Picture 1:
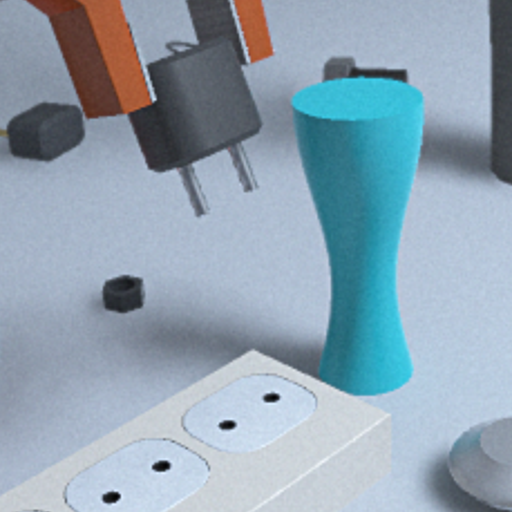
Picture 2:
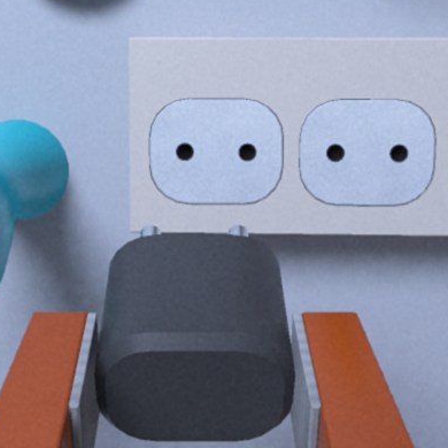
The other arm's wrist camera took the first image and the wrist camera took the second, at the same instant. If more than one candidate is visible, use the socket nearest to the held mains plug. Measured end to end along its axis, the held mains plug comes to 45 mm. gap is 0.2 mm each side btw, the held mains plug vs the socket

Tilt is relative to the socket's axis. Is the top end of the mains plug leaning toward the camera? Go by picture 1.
No
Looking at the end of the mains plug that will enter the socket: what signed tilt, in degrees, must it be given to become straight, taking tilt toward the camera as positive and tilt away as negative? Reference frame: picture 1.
-17°
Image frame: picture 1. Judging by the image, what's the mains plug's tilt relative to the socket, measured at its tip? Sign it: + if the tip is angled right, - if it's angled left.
16°
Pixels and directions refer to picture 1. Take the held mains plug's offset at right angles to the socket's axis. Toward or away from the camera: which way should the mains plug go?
Toward the camera
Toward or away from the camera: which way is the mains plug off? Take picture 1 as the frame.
Away from the camera
